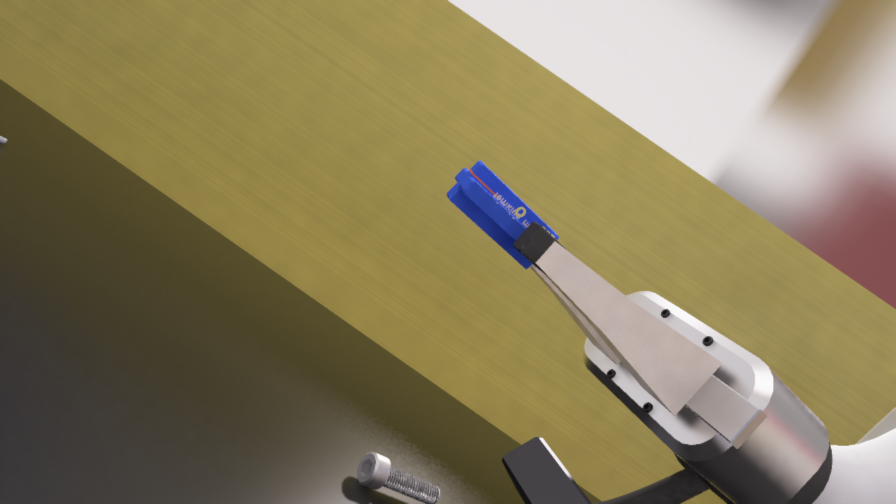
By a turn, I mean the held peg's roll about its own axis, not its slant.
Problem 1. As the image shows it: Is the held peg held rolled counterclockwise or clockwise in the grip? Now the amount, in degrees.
8° clockwise
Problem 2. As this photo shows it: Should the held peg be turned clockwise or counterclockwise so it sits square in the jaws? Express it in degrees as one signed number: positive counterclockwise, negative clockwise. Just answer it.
8
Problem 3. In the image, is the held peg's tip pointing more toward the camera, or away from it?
Toward
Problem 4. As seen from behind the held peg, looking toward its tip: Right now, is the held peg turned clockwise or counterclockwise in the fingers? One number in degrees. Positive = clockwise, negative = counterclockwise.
-8
